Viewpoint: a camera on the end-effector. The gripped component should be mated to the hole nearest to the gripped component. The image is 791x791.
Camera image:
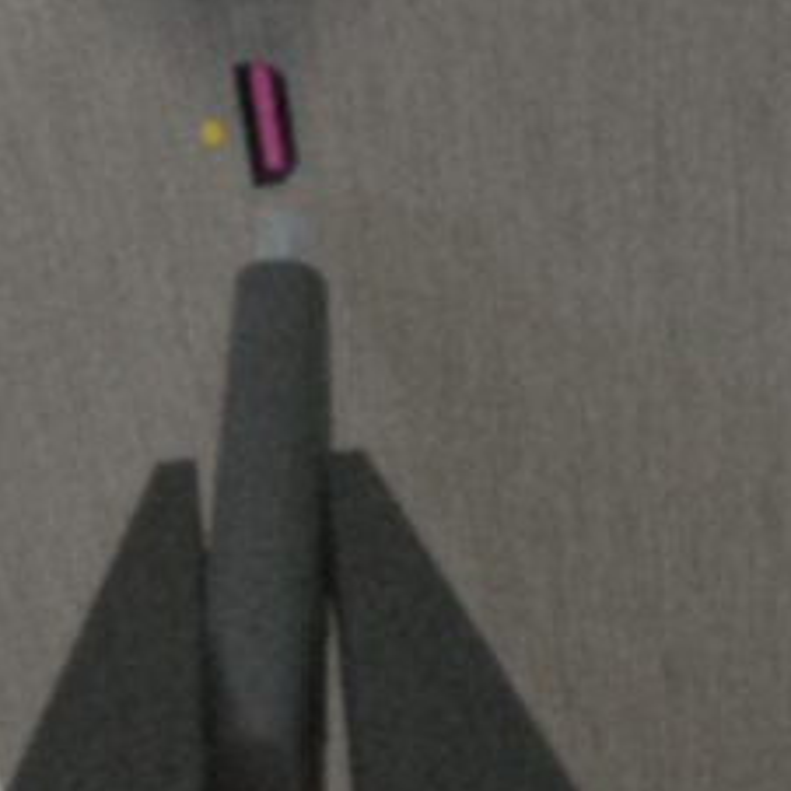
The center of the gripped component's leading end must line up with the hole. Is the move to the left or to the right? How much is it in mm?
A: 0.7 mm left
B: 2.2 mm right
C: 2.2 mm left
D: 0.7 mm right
A
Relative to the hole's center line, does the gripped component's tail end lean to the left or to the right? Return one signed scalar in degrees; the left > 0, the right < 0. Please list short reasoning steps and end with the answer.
Tip at x=289, y=271
30 mm back along its center line: x=272, y=580
If it were straight, that would be at x=317, y=565
The difference has a component of 47.1 px to the left
At about 14.29 px/mm, that's 47.1 / 14.29 = 3.3 mm
Its tail end leans asin(3.3 / 30) = 6° that way, so its tip points to the right
=> 6
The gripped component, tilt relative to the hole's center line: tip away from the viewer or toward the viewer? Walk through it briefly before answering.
If it were straight, the gripped component would be seen about 41° from end-on
It's seen about 44° from end-on
Its tail end leans 44 - 41 = 3° away from the viewer, so its tip points toward the viewer
=> Toward
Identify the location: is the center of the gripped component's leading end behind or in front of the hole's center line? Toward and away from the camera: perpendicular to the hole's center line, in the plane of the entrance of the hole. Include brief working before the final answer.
Tip at x=289, y=271, hole at x=267, y=123
Gap along the axis ≈ 13.8 mm
Pushed straight in, it lands at x=279, y=172
Its miss has a component of 49.4 px away from the viewer
Scale that way ≈ 8.77 px/mm
Offset = 49.4 / 8.77 = 5.6 mm
=> Behind
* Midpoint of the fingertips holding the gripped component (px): x=265, y=518
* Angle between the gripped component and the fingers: 6°
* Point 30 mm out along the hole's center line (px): x=288, y=358
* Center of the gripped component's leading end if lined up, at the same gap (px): x=276, y=219
